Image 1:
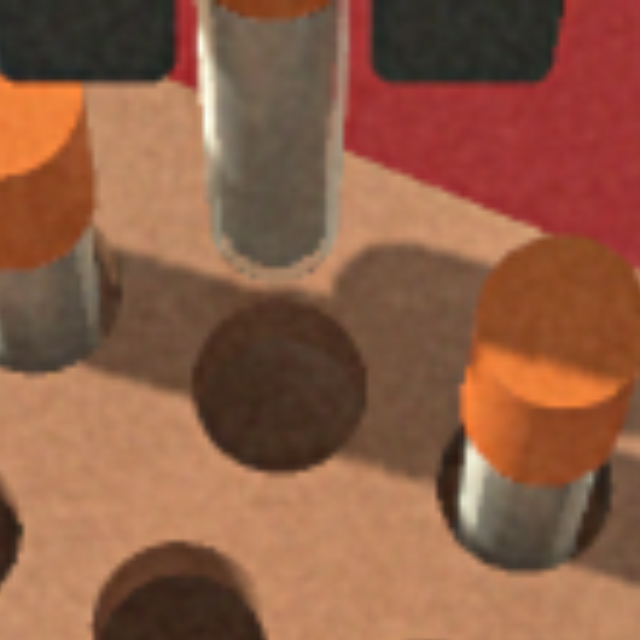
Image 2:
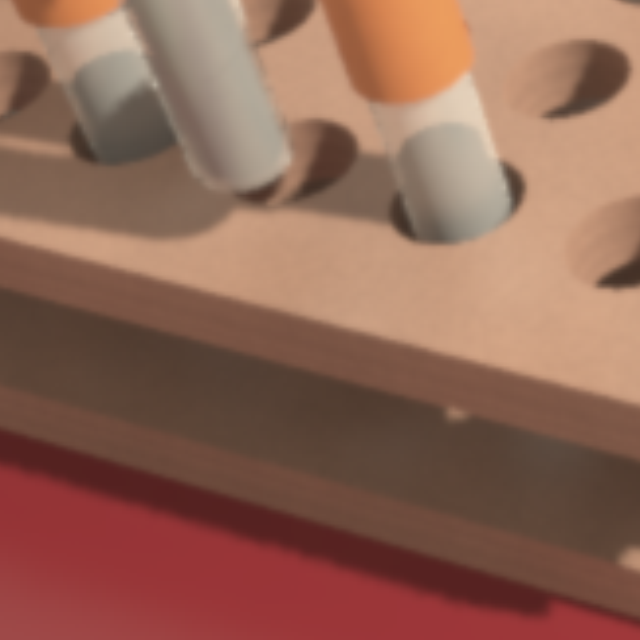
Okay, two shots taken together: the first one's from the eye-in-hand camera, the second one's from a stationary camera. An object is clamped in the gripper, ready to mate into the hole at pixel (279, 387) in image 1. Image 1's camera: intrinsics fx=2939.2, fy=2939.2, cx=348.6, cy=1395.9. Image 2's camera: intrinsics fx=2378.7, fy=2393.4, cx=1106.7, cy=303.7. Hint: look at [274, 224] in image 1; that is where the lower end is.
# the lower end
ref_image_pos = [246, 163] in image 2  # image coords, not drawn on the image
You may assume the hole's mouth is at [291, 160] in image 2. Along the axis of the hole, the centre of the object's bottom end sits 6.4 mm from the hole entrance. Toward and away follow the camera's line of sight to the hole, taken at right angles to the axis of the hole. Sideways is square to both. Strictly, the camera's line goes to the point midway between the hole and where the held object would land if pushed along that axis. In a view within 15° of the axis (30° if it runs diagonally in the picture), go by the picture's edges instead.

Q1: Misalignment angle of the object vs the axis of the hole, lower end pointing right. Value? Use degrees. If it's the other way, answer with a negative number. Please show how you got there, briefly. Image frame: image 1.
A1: Lower end at [274, 224]
20 mm back along its center line: [273, 70]
If it were straight, that would be at [273, 70]
The difference has a component of 0.0 px right
At about 17.6 px/mm, that's 0.0 / 17.6 = 0.0 mm
Its upper end leans asin(0.0 / 20) = 0° that way
Answer: 0

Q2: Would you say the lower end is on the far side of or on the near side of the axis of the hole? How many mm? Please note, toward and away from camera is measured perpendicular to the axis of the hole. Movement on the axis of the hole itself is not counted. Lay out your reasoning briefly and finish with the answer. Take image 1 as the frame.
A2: Image 1: lower end at [274, 224], hole at [279, 387]
Image 2: lower end at [246, 163], hole at [291, 160]
Let g be the gap along the axis, d the offset away from image 1's camera, and s the offset to the right in image 1
s ≈ -0.3 mm
In image 1 it looks 9.8 mm out along the axis: 0.36 g + 0.93 d = 9.8
In image 2 it looks 1.0 mm out along the axis: 0.82 g - 0.51 d + 0.26 s = 1.0
Solving: g = 6.3 mm, d = 8.1 mm
Answer: far side, 8.1 mm
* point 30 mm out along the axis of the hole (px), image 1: [278, 181]
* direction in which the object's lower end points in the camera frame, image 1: [-0.02, 0.04, 1.00]
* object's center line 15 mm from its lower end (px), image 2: [184, 15]
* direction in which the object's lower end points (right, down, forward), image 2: [0.08, 0.73, 0.68]
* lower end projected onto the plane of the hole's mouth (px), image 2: [270, 221]
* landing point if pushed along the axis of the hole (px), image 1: [274, 266]

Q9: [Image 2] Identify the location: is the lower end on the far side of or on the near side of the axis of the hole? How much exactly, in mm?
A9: near side, 7.2 mm
